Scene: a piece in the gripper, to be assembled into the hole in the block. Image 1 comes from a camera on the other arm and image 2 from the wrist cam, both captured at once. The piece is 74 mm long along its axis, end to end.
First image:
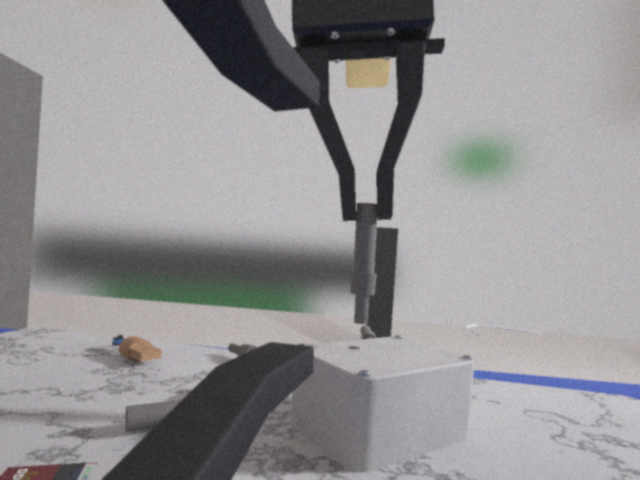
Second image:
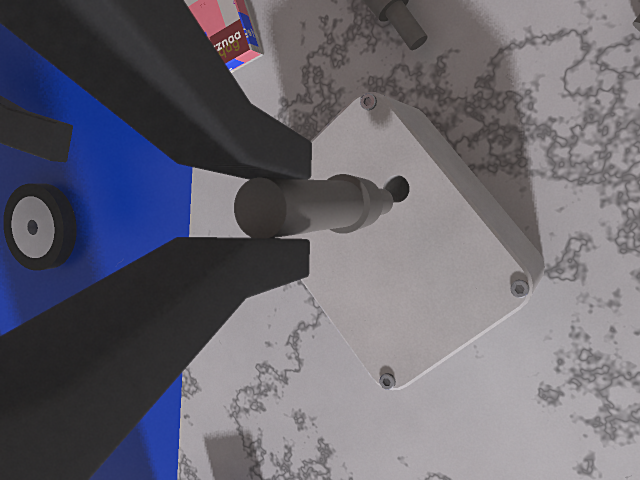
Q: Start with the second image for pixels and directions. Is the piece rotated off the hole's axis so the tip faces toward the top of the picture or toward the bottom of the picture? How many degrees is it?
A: 0.7 deg down
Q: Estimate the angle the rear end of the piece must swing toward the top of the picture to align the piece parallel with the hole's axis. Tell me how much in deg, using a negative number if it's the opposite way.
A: -0.7
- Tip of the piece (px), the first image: (360, 323)
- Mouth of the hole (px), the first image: (352, 347)
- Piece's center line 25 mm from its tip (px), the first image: (362, 282)
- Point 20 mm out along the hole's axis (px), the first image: (354, 315)
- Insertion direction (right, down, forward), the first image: [-0.07, 1.00, 0.01]
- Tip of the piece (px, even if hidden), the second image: (381, 201)
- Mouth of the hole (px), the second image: (396, 188)
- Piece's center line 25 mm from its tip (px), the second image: (351, 203)
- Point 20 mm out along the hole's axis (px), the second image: (376, 189)
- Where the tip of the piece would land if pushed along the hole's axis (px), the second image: (396, 200)
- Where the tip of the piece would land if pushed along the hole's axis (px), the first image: (358, 348)
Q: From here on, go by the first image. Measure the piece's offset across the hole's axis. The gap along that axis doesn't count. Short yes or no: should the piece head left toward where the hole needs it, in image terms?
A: Yes
